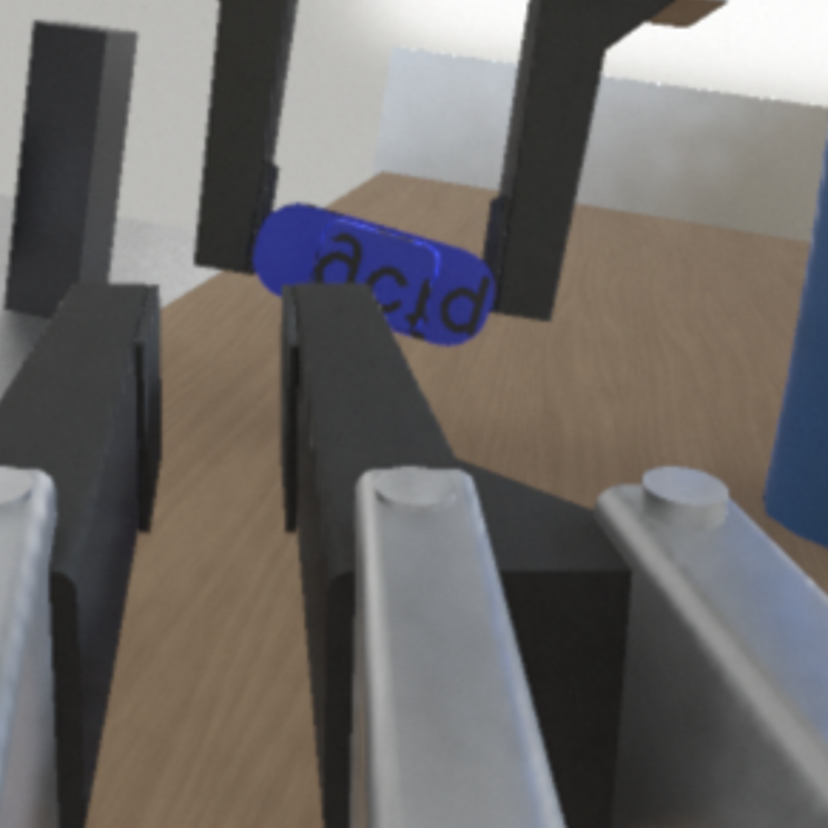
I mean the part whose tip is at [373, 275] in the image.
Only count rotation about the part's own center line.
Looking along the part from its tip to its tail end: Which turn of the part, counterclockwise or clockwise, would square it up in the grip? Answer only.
Counterclockwise
